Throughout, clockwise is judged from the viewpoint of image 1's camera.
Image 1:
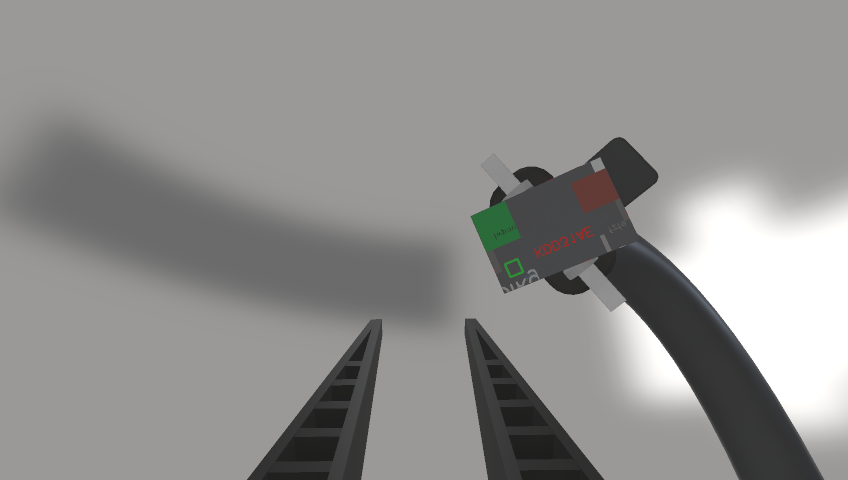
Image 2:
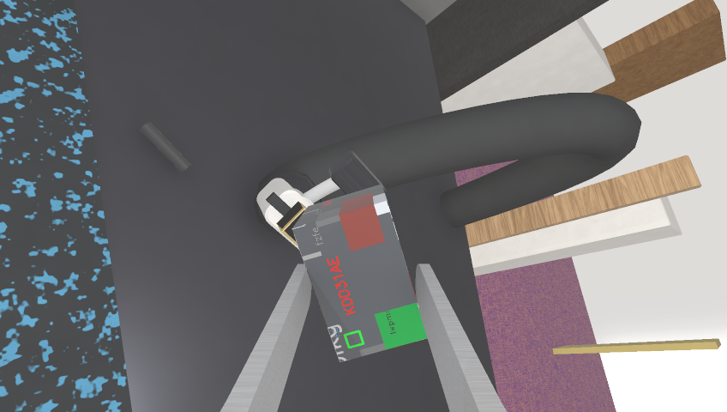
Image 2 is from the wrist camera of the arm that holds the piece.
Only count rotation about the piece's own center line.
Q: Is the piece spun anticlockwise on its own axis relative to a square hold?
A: No
